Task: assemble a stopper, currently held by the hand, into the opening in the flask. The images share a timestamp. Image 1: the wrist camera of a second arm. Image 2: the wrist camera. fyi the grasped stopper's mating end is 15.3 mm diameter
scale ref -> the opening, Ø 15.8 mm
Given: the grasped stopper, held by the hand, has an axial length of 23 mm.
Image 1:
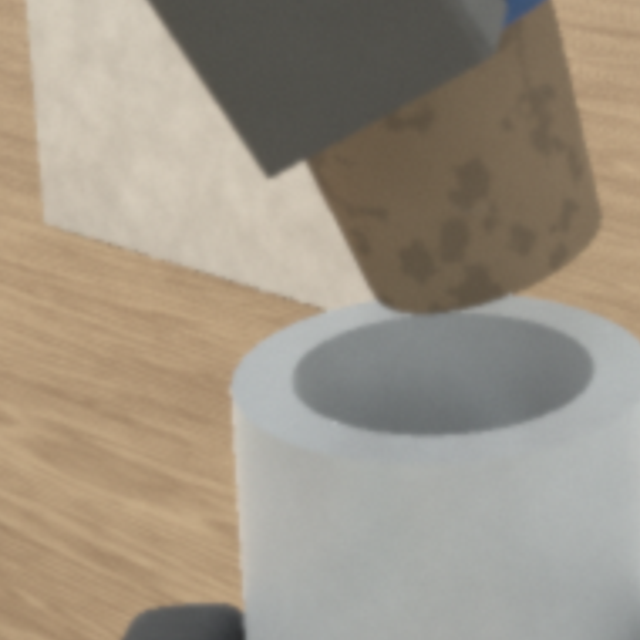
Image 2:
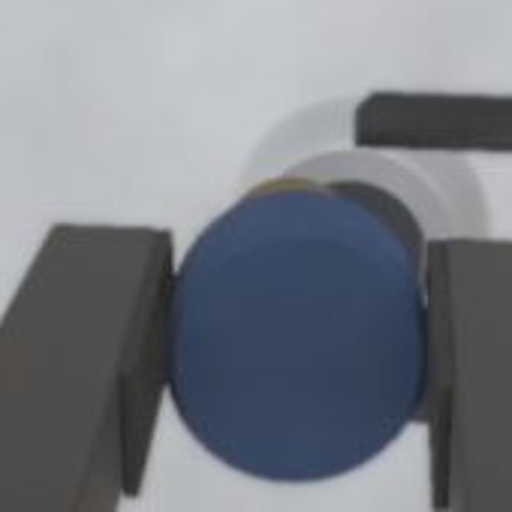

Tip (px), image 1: [486, 249]
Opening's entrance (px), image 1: [444, 370]
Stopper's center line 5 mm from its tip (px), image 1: [457, 169]
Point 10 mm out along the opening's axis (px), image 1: [438, 189]
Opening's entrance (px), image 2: [349, 262]
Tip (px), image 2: [289, 244]
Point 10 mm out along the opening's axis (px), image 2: [347, 273]
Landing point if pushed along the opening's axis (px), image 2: [292, 240]
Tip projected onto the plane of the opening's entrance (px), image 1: [488, 327]
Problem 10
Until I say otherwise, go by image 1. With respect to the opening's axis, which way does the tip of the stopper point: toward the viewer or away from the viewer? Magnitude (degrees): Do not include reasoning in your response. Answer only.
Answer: Away, 5 deg
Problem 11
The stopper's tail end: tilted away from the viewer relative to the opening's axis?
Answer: No
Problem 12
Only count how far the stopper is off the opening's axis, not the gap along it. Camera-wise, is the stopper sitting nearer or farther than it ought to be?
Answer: farther
